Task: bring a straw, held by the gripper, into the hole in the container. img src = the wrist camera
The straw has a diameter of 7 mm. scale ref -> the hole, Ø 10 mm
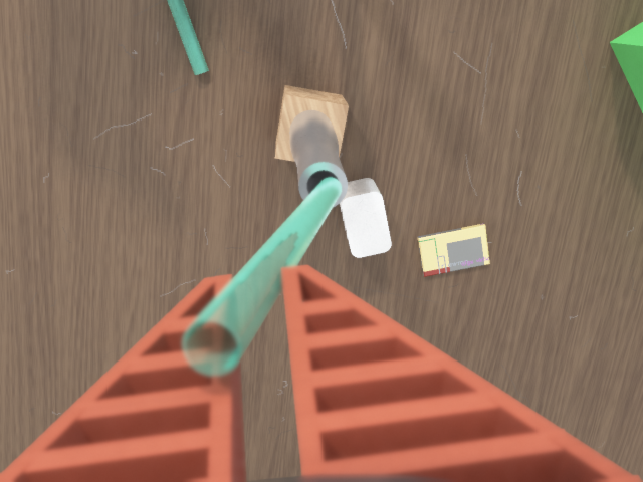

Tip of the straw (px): (330, 188)
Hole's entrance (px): (323, 185)
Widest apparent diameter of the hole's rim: 33 px
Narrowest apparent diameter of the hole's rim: 31 px
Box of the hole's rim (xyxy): [306, 169, 339, 201]
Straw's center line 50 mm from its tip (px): (308, 218)
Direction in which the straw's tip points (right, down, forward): [0.12, -0.21, 0.97]

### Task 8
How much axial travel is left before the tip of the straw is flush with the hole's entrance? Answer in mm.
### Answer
Can't tell exactly from nearly end-on: probably 0 to 5 mm. A side view would help.
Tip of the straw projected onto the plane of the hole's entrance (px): (329, 187)

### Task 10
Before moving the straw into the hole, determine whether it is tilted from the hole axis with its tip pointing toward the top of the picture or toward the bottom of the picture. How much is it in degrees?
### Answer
Down, 7 degrees

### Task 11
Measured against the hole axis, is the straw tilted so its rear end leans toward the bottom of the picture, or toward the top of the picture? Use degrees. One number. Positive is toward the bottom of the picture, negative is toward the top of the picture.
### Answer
-7

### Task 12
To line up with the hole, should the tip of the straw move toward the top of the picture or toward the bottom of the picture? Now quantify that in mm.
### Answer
Up, 0.5 mm

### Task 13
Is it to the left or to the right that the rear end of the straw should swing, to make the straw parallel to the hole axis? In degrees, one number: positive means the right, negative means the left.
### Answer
10

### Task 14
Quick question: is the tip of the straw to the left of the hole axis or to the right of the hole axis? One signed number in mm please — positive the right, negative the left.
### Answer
2.1

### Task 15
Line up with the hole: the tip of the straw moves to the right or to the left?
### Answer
Left
